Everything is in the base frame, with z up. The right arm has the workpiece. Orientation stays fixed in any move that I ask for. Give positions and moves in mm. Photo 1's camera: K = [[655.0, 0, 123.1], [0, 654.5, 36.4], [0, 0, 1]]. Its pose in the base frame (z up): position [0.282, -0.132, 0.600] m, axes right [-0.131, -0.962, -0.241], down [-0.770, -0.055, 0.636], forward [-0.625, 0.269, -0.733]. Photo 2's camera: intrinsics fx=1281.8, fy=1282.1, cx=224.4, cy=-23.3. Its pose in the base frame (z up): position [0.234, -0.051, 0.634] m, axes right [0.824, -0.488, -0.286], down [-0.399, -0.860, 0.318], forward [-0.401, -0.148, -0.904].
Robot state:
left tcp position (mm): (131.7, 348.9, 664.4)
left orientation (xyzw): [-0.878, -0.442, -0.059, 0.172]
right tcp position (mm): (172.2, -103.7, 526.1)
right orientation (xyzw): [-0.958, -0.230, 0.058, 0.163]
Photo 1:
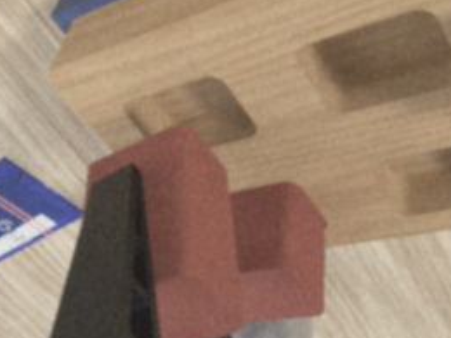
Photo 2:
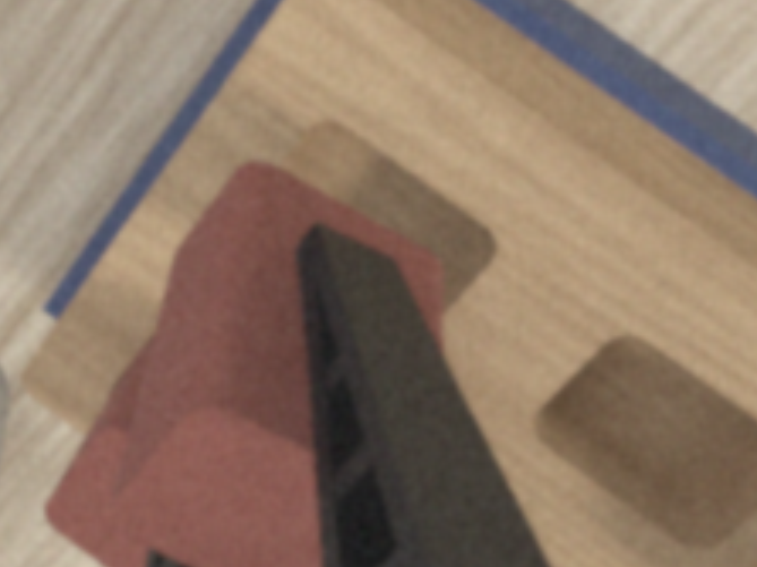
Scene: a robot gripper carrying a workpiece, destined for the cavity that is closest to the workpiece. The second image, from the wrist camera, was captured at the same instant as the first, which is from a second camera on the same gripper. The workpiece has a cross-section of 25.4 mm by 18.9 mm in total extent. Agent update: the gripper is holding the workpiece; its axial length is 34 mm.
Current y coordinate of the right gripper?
-103.7

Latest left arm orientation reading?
[-0.878, -0.442, -0.059, 0.172]

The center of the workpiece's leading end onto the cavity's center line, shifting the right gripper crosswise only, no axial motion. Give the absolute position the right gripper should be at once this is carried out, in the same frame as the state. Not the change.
(174.7, -108.4, 526.1)

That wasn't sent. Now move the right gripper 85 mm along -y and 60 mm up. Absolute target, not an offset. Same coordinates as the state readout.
(172.2, -188.7, 586.1)
